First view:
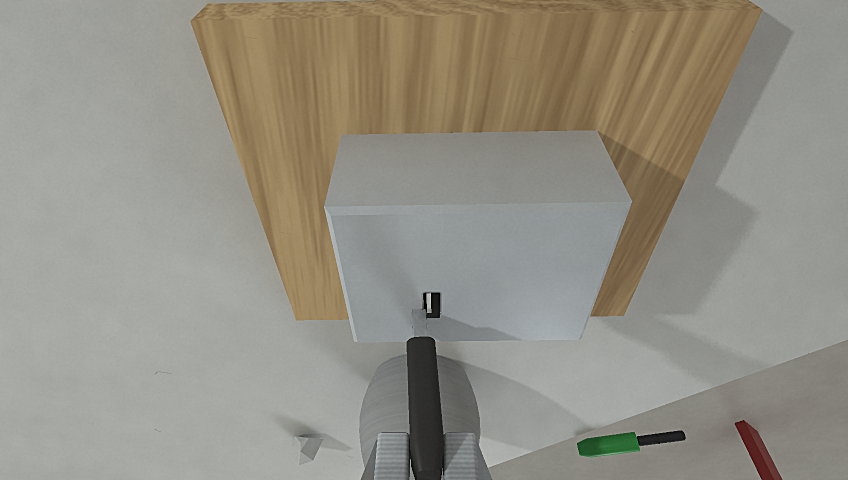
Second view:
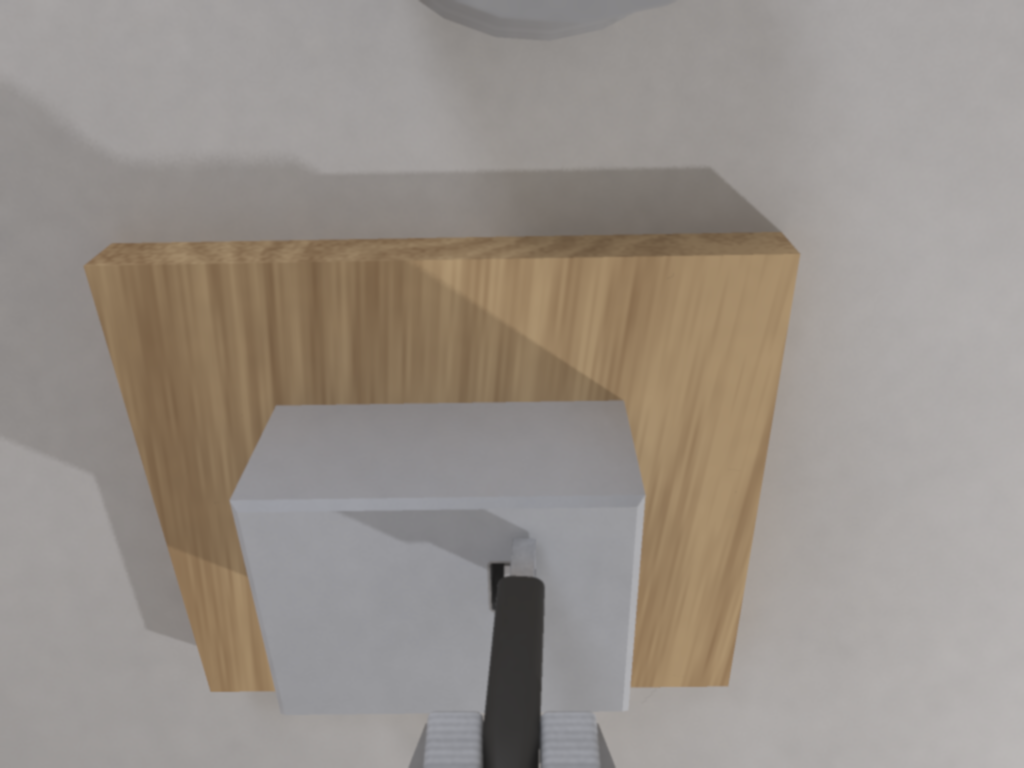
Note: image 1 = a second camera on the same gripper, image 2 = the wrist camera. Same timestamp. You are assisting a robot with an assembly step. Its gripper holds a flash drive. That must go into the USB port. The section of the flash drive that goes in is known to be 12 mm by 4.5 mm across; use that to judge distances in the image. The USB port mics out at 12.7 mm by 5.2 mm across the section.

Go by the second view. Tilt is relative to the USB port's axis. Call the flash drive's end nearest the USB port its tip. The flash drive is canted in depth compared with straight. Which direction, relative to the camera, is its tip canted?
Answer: Toward the camera

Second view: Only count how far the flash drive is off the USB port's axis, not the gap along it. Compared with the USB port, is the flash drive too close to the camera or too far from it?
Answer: Too close

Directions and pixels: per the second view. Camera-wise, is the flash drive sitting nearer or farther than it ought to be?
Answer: nearer

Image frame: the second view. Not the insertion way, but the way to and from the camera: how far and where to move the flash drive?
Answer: 7 mm farther from the camera

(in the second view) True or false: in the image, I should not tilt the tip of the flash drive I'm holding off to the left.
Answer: False

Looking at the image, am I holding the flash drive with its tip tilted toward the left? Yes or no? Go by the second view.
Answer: No

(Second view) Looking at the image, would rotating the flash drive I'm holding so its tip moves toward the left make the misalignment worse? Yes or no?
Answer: No

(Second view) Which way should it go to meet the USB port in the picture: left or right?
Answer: Left

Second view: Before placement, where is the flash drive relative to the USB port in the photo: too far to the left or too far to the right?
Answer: It's too far to the right.

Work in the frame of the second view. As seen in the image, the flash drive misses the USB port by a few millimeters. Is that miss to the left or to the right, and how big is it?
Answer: To the right, 4 mm
